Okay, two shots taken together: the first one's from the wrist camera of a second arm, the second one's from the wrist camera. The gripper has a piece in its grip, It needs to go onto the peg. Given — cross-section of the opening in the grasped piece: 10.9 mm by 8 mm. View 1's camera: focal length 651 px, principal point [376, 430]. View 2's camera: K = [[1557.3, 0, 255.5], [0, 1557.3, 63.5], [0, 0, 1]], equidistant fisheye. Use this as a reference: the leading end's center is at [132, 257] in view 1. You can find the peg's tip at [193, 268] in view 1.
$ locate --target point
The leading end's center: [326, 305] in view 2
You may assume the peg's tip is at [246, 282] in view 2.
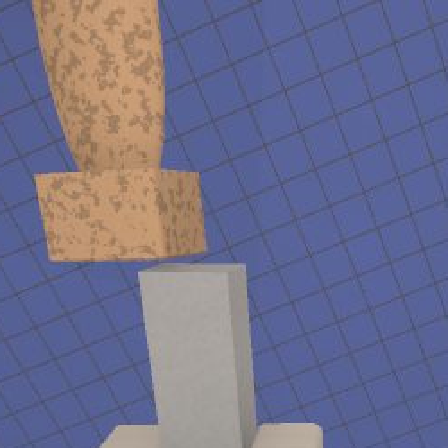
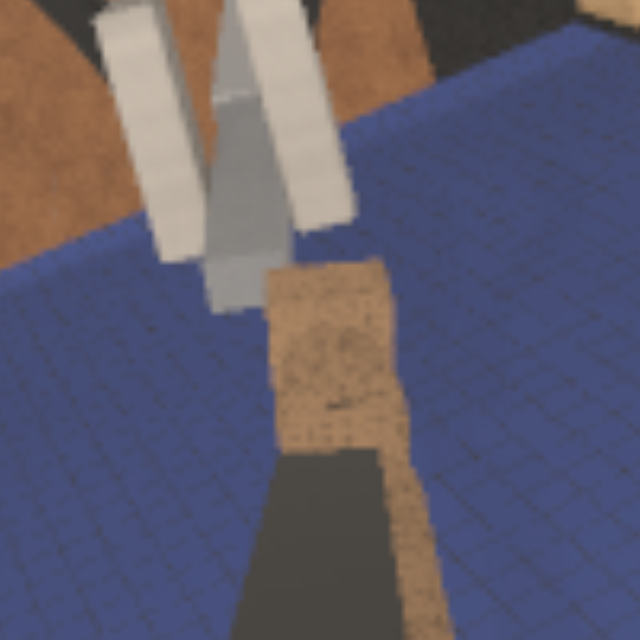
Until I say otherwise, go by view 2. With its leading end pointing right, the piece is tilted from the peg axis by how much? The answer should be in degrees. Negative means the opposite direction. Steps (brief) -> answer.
Leading end at [326, 305]
20 mm back along its center line: [338, 389]
If it were straight, that would be at [331, 384]
The difference has a component of 7.1 px right
At about 8.91 px/mm, that's 7.1 / 8.91 = 0.8 mm
Its back end leans asin(0.8 / 20) = 2° that way, so its leading end points left
=> -2

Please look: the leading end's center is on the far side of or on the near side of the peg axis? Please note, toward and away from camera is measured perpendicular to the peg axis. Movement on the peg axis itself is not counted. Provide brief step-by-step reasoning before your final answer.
View 2: leading end at [326, 305], peg at [246, 282]
View 1: leading end at [132, 257], peg at [193, 268]
Let g be the gap along the axis, d the offset away from view 2's camera, and s the offset to the right in view 2
s ≈ 9.8 mm
In view 2 it looks 2.5 mm out along the axis: 0.43 g + 0.9 d - 0.05 s = 2.5
In view 1 it looks 1.6 mm out along the axis: 0.99 g + 0.11 d + 0.06 s = 1.6
Solving: g = 0.7 mm, d = 3.0 mm
=> far side

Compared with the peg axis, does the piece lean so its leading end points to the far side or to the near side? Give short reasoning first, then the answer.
If it were straight, the piece would be seen about 26° from end-on
It's seen about 29° from end-on
Its back end leans 29 - 26 = 3° to the far side, so its leading end points to the near side
=> near side

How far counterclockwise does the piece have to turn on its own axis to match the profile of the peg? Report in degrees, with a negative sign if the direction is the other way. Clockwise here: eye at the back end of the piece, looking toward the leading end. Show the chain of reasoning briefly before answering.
Across its leading end, its midline runs from [266, 310] to [386, 301]
Matched to the peg, that would run from [267, 315] to [385, 295]
So it's rolled about 6° clockwise
=> +6

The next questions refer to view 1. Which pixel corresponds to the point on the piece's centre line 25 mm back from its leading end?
[97, 22]

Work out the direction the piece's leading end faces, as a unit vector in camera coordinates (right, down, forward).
[0.03, 0.94, 0.33]

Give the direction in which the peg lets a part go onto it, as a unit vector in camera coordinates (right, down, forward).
[0.00, 0.93, 0.37]

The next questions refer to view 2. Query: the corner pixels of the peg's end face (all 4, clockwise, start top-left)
[201, 262], [282, 249], [292, 301], [211, 313]

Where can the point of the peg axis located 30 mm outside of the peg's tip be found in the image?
[240, 402]

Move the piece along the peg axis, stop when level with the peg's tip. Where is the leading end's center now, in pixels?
[326, 303]

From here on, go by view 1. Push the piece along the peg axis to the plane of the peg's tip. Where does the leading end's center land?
[133, 262]
